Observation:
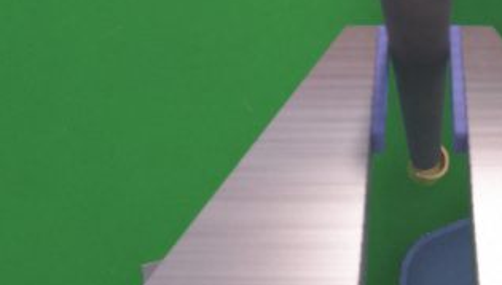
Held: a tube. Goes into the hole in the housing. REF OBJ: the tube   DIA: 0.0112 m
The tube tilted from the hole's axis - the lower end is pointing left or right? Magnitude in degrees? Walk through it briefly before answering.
Lower end at (425, 154)
50 mm back along its center line: (423, 121)
If it were straight, that would be at (438, 132)
The difference has a component of 15.2 px left
At about 3.56 px/mm, that's 15.2 / 3.56 = 4.3 mm
Its top leans asin(4.3 / 50) = 5° that way, so its lower end points right
=> right, 5°
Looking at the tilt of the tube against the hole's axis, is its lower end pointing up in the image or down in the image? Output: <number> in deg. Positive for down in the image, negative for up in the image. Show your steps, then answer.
Lower end at (425, 154)
50 mm back along its center line: (423, 121)
If it were straight, that would be at (438, 132)
The difference has a component of 11.6 px up in the image
At about 3.54 px/mm, that's 11.6 / 3.54 = 3.3 mm
Its top leans asin(3.3 / 50) = 4° that way, so its lower end points down in the image
=> +4
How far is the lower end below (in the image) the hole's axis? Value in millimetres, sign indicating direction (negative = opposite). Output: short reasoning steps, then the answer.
Lower end at (425, 154), hole at (430, 160)
Gap along the axis ≈ 8.6 mm
Pushed straight in, it lands at (423, 157)
Its miss has a component of 2.7 px up in the image
Scale that way ≈ 2.67 px/mm
Offset = 2.7 / 2.67 = 1.0 mm
=> -1.0
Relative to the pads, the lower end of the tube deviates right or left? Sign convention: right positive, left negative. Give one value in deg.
+1
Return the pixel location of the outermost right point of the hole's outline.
(445, 160)
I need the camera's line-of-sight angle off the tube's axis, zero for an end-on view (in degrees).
11°
